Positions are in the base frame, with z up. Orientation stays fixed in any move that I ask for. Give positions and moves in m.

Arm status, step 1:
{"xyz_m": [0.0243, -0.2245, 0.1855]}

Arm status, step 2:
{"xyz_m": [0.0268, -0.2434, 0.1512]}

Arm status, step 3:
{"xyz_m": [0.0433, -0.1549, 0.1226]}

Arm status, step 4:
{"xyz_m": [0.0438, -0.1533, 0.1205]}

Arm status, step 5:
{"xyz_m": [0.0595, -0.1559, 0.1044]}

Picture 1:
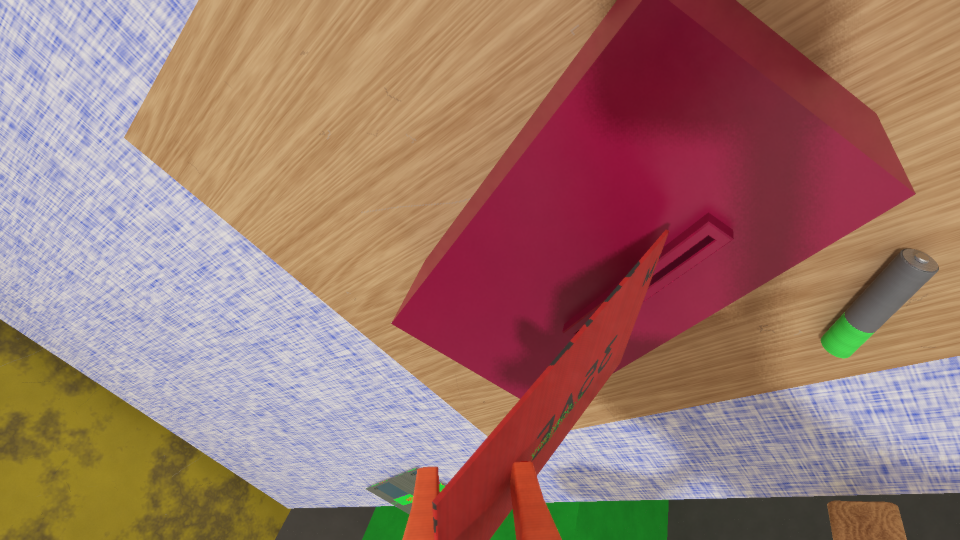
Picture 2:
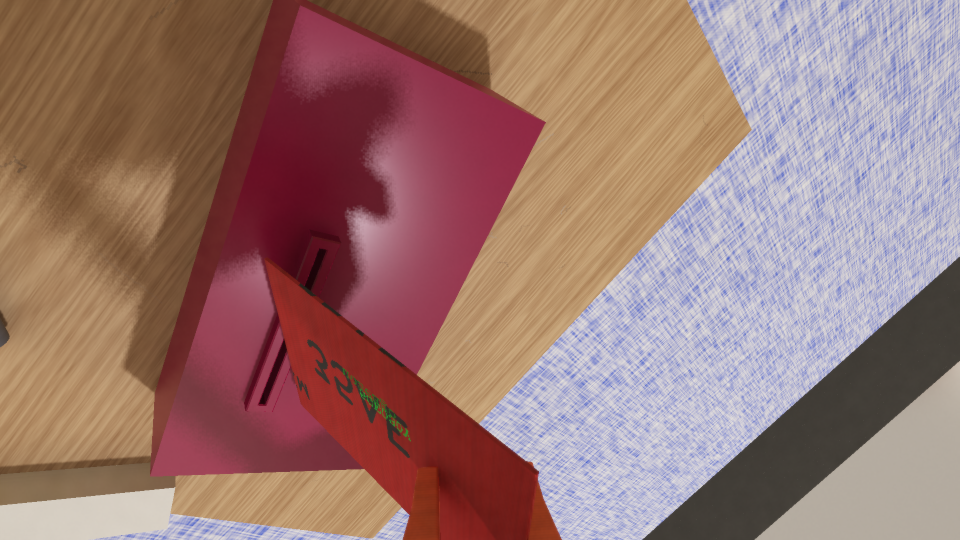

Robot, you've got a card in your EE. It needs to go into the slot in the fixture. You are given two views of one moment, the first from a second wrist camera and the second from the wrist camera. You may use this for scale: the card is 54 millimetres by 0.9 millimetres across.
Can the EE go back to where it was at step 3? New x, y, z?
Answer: [0.0433, -0.1549, 0.1226]
